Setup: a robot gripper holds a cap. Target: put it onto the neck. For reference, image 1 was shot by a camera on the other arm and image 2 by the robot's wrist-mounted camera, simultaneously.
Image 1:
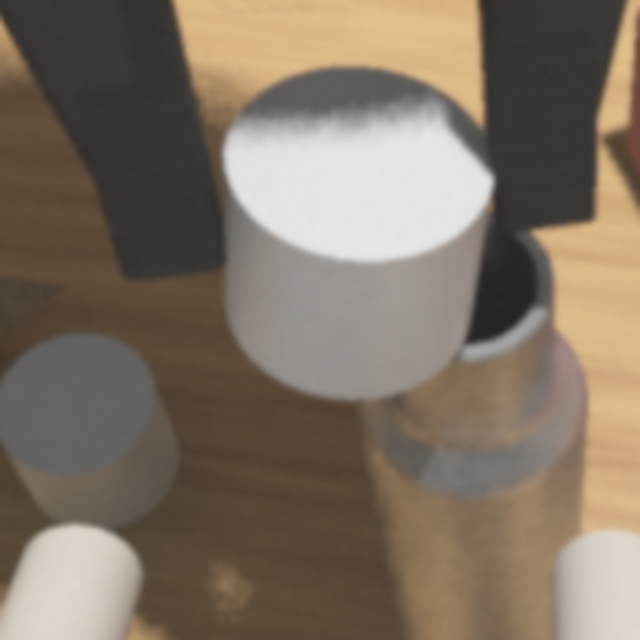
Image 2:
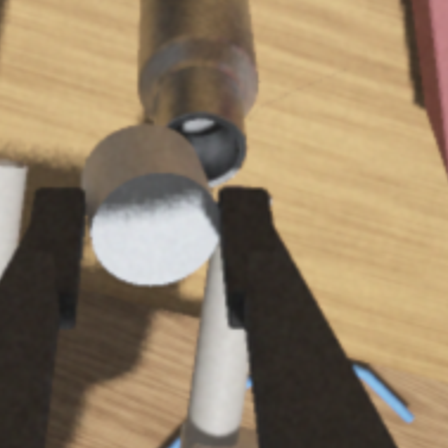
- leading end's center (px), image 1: [349, 303]
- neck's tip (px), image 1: [464, 281]
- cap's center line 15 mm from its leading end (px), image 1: [358, 186]
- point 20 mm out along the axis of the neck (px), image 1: [455, 149]
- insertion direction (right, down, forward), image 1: [0.00, 0.46, 0.89]
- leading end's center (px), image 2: [141, 177]
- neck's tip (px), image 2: [200, 151]
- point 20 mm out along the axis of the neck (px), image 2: [203, 220]
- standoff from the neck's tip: 3.7 mm
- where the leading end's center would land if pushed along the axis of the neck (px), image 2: [141, 165]
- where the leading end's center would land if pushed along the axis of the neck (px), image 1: [353, 325]

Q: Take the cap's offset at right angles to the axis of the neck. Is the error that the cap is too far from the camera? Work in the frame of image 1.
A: No

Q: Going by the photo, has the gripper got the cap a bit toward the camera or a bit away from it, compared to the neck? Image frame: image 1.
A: A bit toward the camera, 3.2 mm.

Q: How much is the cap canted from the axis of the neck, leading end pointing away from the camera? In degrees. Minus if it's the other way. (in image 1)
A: -7

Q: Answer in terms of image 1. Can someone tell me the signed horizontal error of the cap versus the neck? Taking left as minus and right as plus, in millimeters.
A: -10.5 mm

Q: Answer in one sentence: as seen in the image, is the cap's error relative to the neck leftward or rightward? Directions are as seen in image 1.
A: Its error is leftward.

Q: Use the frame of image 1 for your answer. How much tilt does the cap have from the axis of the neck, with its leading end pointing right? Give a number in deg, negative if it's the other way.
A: -9
